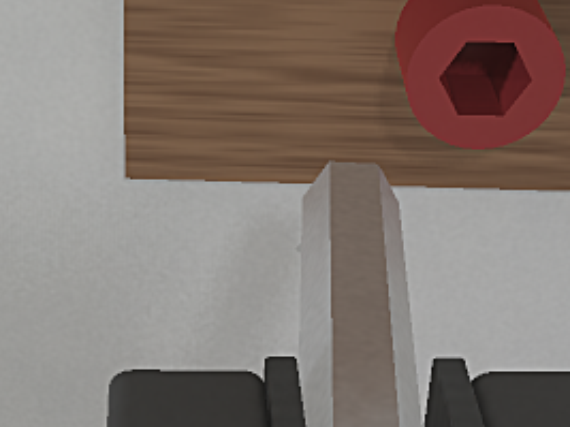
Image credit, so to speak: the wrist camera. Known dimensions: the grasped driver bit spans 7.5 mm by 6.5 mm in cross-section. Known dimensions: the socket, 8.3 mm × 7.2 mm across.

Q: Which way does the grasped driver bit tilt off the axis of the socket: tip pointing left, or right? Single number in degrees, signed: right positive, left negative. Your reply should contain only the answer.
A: +3
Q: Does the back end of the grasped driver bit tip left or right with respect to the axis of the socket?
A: left
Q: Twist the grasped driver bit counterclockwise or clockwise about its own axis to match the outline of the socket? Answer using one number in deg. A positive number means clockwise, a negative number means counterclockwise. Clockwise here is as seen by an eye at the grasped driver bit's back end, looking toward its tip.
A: 0
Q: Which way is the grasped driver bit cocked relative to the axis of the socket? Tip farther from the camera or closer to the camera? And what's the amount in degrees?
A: 2 degrees farther
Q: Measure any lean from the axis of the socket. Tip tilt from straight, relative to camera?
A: 2° away from the camera.
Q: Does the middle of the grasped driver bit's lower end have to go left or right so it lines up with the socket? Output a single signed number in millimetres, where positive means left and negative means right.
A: -13.2
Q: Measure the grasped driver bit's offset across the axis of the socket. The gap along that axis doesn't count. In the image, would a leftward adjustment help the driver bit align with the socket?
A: No
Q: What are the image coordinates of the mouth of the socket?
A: (485, 79)
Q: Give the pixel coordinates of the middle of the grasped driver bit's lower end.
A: (350, 197)
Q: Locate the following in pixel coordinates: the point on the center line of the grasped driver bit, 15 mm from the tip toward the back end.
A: (354, 298)
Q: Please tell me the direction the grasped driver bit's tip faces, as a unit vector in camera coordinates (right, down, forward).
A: [0.09, -0.47, 0.88]
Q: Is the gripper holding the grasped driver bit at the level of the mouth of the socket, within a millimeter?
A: no
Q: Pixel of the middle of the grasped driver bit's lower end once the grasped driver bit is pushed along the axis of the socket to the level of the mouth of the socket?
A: (334, 87)
